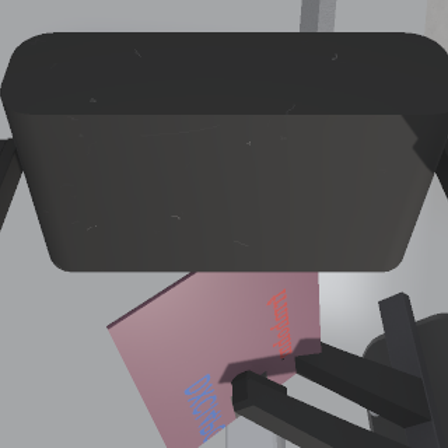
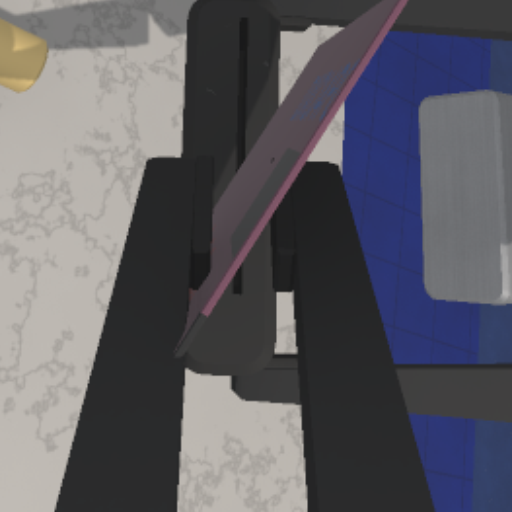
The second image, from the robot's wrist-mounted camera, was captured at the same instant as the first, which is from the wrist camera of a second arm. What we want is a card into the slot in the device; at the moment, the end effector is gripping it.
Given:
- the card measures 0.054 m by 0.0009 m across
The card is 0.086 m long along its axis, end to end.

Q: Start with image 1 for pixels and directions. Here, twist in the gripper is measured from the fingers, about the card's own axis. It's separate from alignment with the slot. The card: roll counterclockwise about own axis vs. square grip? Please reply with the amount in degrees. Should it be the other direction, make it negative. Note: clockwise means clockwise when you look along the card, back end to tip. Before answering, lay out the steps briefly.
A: Across its tip, its midline runs from (112, 323) to (309, 197)
Square in the fingers, that would run from (103, 264) to (335, 248)
So it's rolled about 32° clockwise
Final answer: -32

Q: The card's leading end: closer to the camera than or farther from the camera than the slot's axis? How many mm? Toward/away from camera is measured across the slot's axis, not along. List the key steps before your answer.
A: Tip at (217, 256), slot at (205, 244)
Gap along the axis ≈ 3.0 mm
Pushed straight in, it lands at (217, 249)
Its miss has a component of 4.5 px closer to the camera
Scale that way ≈ 4.19 px/mm
Offset = 4.5 / 4.19 = 1.1 mm
Final answer: closer, 1.1 mm

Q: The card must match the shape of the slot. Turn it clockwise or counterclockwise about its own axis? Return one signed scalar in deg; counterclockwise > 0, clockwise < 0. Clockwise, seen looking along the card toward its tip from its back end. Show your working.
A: Across its tip, its midline runs from (112, 323) to (309, 197)
Matched to the slot, that would run from (103, 264) to (335, 248)
So it's rolled about 32° clockwise
Final answer: 32

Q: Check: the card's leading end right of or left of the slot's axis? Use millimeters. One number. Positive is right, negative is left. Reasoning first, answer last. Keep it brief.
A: Tip at (217, 256), slot at (205, 244)
Gap along the axis ≈ 3.0 mm
Pushed straight in, it lands at (217, 249)
Its miss has a component of 11.7 px right
Scale that way ≈ 4.61 px/mm
Offset = 11.7 / 4.61 = 2.5 mm
Final answer: 2.5

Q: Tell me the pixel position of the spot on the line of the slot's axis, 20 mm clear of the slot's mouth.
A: (206, 290)

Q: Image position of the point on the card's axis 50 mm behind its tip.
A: (239, 355)

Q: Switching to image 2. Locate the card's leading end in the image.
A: (246, 161)

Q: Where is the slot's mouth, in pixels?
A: (240, 150)

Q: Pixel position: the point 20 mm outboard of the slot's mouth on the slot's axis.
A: (243, 139)

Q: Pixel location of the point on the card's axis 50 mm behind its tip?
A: (258, 179)

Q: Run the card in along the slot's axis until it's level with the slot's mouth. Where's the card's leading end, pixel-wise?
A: (246, 163)

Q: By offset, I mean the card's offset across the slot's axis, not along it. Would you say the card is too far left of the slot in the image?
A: No
